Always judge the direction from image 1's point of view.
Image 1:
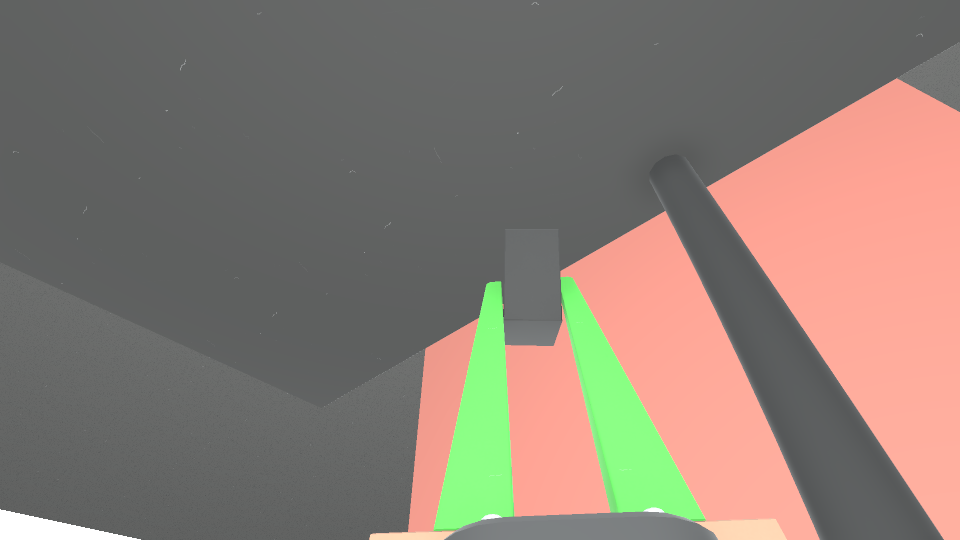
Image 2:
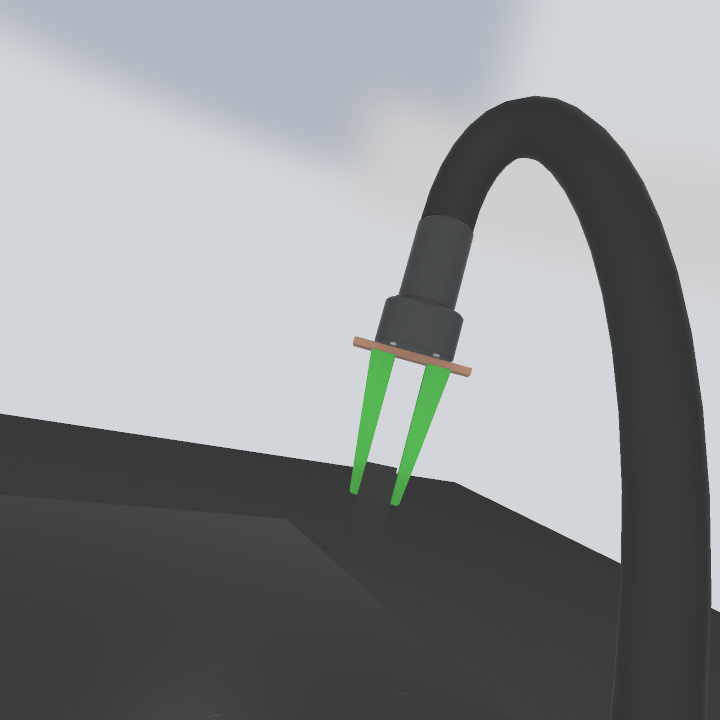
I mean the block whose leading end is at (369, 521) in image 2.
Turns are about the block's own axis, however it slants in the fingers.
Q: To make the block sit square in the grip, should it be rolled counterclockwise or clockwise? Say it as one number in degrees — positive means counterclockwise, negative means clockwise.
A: 5
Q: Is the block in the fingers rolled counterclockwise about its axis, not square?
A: no
